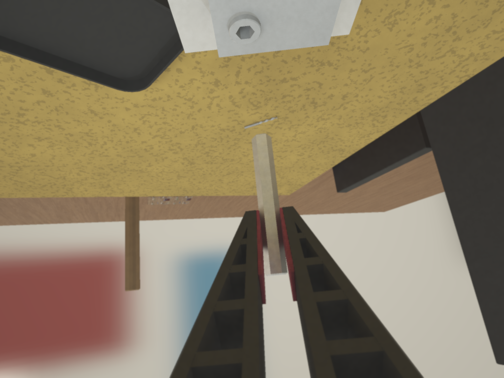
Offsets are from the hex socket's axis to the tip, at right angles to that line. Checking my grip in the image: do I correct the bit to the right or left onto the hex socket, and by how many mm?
Left, 0.9 mm
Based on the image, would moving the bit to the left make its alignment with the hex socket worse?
No
